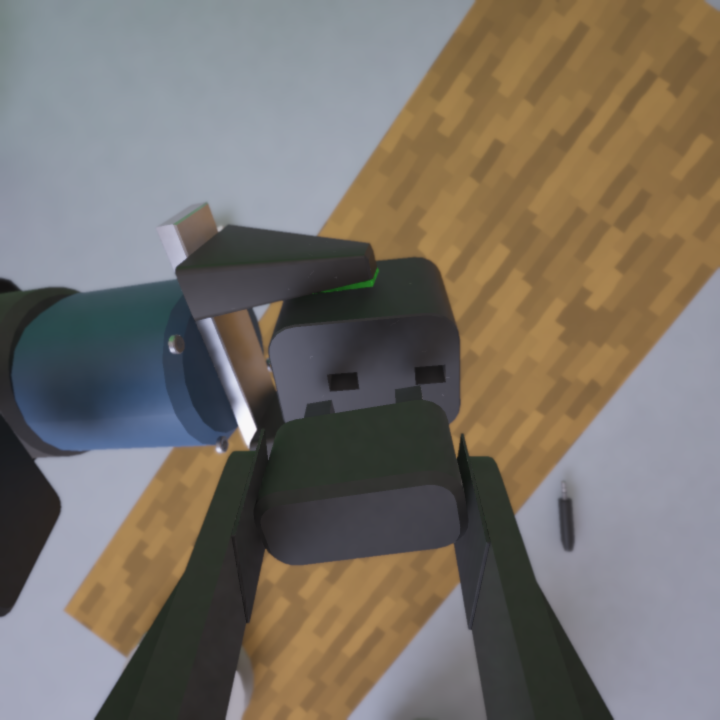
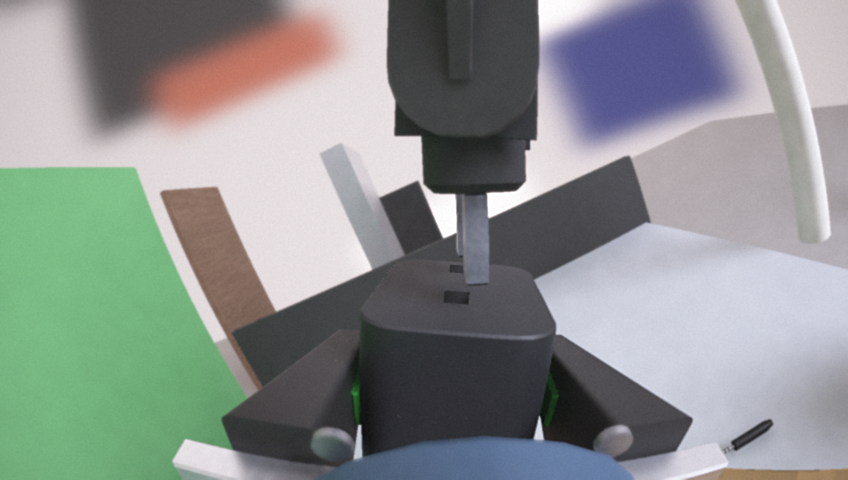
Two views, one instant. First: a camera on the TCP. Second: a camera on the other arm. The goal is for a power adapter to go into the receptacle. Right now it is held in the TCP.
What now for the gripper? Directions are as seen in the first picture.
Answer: Tilt the power adapter's back end 5.2° further from the camera, pivoting on its leading end. Turn it 5.6° clockwise, as seen from its back end. Move the power adapter 6 mm to the right and 3 mm nearer to the camera. Then push it straight in.
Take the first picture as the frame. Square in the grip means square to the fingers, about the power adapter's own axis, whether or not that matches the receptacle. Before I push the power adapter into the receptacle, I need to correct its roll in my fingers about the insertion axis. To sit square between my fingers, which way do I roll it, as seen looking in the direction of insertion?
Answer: Clockwise
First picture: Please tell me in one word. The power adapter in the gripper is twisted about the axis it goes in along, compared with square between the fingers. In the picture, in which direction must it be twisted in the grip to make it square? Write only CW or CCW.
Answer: CW
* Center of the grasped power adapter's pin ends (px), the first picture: (364, 400)
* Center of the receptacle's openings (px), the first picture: (386, 378)
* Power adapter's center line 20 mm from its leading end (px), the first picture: (362, 449)
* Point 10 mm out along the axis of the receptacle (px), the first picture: (387, 402)
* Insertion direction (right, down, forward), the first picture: [0.02, -0.53, 0.84]
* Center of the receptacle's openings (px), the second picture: (458, 281)
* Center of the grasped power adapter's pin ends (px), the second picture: (470, 266)
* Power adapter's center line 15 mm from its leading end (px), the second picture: (468, 194)
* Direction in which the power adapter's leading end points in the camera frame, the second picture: [0.04, 0.98, 0.17]
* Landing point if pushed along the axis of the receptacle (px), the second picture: (468, 290)
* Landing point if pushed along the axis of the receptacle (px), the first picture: (364, 387)
